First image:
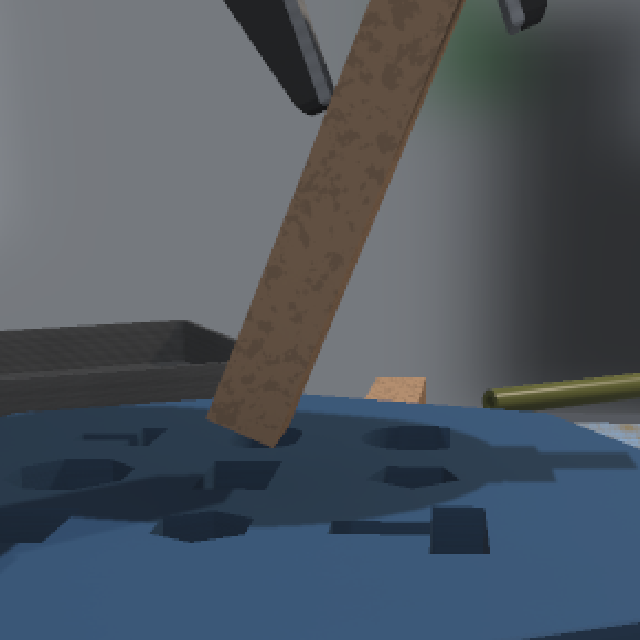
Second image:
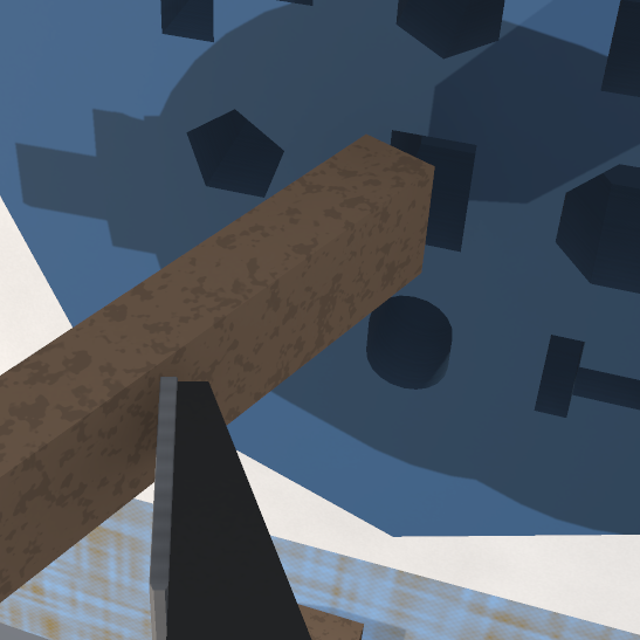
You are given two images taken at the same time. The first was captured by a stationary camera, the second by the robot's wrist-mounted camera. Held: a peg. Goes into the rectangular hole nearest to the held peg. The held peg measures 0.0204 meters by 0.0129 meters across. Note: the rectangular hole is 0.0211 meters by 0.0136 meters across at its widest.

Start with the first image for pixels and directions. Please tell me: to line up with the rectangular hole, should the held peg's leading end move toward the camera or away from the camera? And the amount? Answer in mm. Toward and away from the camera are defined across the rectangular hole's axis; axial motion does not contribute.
away, 4.8 mm

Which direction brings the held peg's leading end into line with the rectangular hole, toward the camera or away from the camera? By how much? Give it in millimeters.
away, 4.8 mm

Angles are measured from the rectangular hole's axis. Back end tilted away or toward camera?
toward

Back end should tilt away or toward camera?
away
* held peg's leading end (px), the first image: (249, 422)
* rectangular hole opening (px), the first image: (239, 474)
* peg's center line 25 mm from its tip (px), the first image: (300, 296)
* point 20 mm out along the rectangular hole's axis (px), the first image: (234, 370)
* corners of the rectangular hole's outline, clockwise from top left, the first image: (214, 461), (282, 461), (265, 489), (191, 488)
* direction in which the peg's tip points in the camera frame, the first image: [-0.38, 0.88, 0.28]
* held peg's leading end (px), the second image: (394, 204)
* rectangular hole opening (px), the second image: (427, 192)
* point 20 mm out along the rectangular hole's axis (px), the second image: (398, 264)
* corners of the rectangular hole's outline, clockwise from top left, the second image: (391, 129), (476, 145), (460, 251), (381, 236)
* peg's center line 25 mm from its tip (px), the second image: (289, 280)
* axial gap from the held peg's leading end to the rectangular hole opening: 11.1 mm
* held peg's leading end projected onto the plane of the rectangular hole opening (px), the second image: (410, 166)
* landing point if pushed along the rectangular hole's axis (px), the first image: (251, 480)
